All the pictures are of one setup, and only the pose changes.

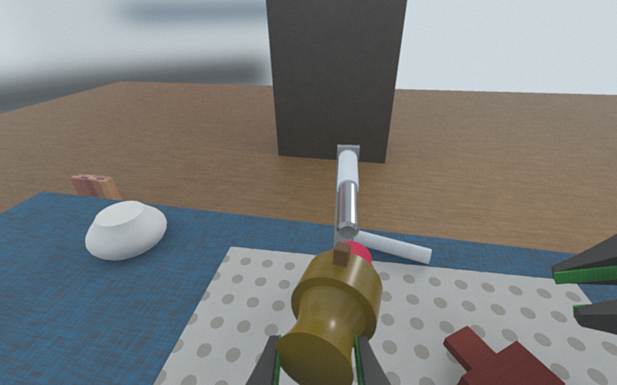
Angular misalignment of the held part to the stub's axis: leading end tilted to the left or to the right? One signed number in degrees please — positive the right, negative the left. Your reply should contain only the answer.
13
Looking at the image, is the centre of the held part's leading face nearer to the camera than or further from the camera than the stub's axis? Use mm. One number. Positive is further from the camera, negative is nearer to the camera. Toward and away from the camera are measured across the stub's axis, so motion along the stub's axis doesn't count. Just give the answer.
0.8
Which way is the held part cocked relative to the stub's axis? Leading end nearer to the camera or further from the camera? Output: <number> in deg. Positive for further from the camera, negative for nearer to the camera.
10
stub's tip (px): (347, 232)
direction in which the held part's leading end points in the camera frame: [0.34, -0.37, 0.86]

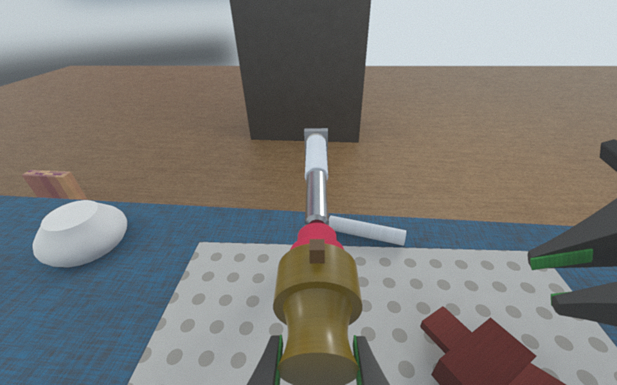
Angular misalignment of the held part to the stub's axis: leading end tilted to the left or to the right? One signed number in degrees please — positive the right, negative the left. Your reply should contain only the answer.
0
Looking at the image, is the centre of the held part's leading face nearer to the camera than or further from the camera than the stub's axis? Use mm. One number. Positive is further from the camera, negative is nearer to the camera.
0.0
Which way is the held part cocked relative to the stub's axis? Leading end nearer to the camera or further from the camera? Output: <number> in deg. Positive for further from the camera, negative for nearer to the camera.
0
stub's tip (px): (316, 226)
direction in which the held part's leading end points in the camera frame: [0.02, -0.59, 0.81]

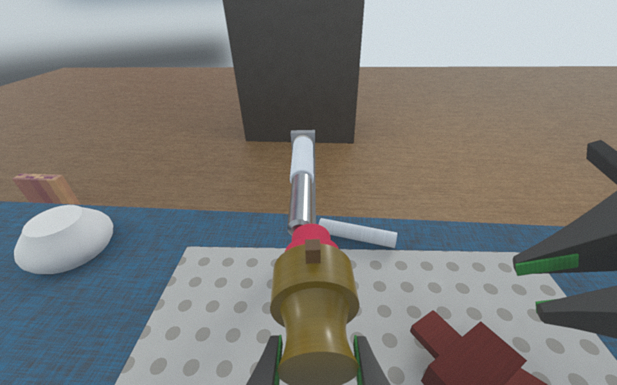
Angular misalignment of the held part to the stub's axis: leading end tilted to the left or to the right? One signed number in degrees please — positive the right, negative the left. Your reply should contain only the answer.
-2
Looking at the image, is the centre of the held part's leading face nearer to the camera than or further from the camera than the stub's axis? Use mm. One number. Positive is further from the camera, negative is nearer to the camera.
1.7
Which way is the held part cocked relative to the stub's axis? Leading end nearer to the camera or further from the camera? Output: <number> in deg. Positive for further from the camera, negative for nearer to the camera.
1
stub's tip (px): (299, 231)
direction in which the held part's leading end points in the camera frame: [-0.03, -0.58, 0.82]

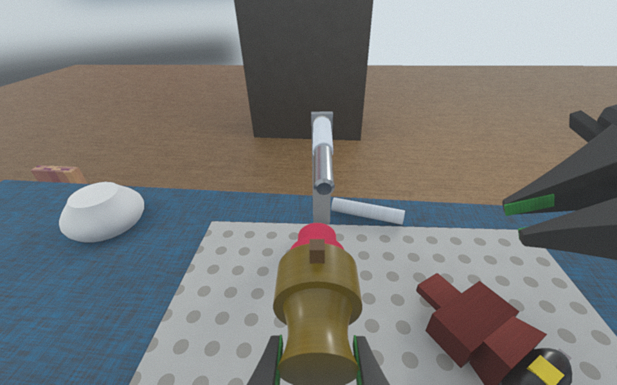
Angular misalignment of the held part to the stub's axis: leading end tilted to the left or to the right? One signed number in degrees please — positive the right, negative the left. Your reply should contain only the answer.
0
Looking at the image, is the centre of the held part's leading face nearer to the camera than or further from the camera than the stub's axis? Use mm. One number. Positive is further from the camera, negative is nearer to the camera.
3.1
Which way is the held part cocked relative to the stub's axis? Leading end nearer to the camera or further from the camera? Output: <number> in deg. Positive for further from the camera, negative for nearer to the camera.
0
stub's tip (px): (324, 189)
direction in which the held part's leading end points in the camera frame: [0.02, -0.59, 0.81]

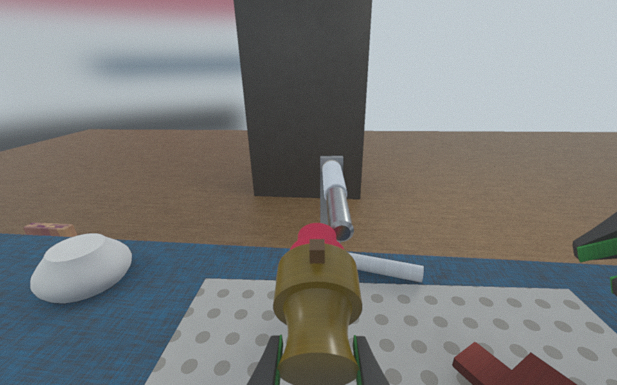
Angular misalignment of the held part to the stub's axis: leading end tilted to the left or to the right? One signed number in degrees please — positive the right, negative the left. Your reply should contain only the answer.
1
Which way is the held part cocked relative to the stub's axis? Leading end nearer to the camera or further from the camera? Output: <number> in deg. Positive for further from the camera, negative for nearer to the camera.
-12
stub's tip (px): (341, 233)
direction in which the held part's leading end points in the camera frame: [0.02, -0.59, 0.81]
